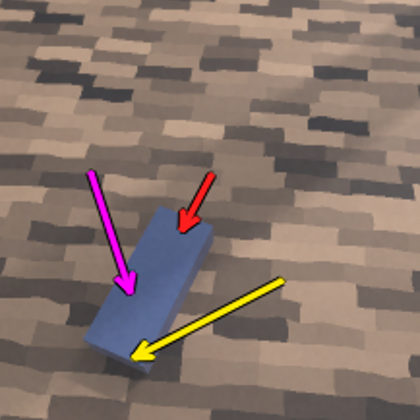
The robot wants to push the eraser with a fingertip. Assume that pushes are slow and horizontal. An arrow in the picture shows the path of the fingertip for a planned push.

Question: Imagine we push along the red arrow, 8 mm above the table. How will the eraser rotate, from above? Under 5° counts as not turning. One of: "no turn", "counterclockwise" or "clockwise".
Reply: no turn
